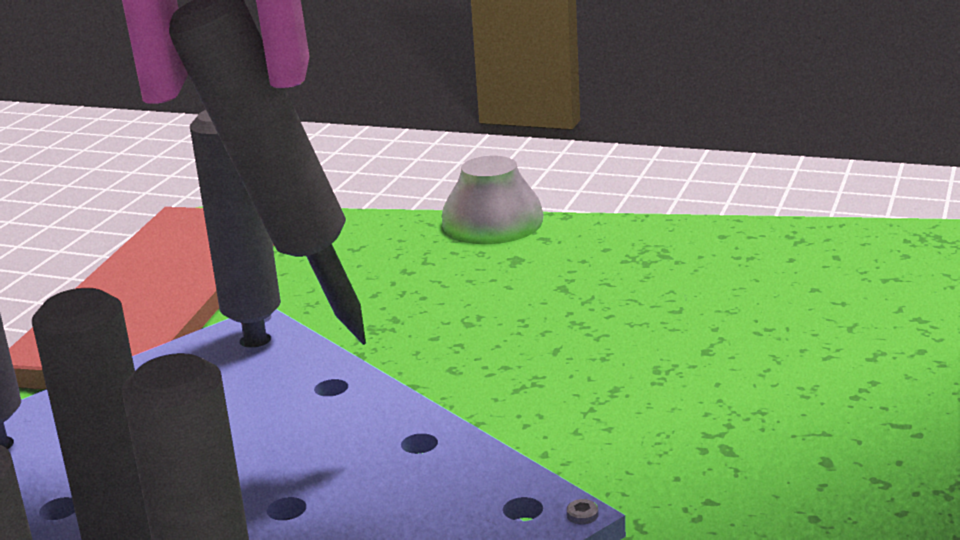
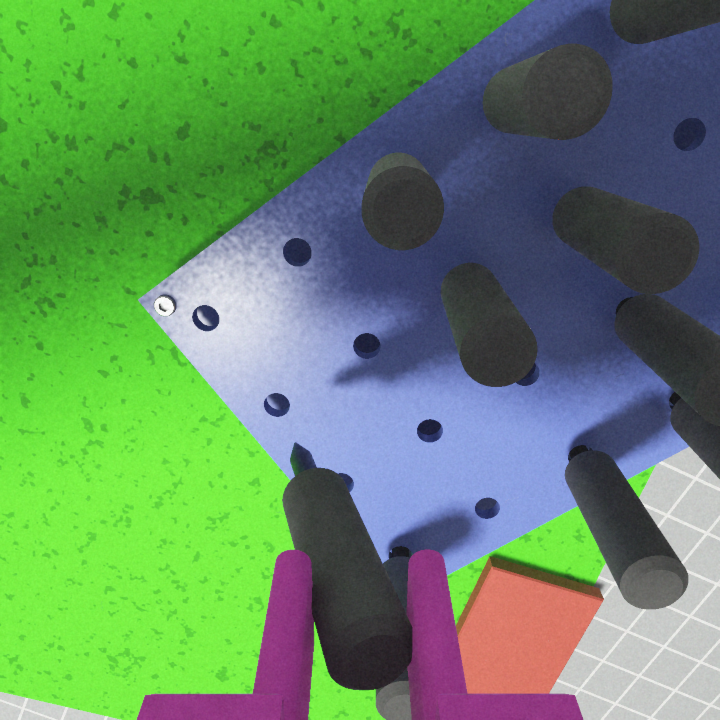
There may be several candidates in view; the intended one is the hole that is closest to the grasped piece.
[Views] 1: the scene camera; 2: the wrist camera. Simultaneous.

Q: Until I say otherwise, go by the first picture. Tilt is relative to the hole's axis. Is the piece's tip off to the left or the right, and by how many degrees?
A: The right, 17°
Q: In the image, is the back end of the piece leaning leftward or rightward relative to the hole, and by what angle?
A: Leftward, 17°
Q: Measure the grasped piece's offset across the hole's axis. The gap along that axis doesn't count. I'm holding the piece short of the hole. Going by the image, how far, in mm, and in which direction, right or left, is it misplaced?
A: 8.7 mm, left
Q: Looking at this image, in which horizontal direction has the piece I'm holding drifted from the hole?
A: To the left.
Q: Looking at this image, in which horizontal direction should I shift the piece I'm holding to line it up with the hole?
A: To the right.
